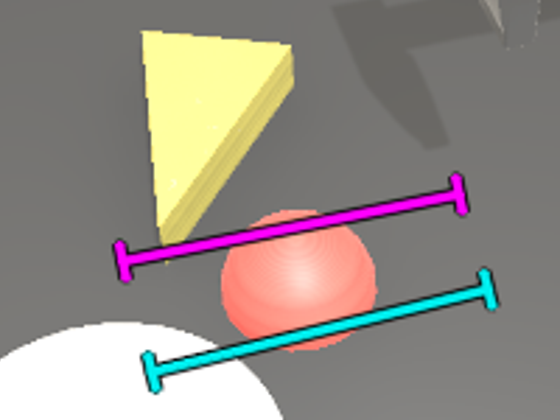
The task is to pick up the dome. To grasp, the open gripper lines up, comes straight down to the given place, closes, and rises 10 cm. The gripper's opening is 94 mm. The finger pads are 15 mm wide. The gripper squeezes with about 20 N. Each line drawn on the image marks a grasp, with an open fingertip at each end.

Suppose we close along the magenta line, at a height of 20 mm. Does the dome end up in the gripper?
No
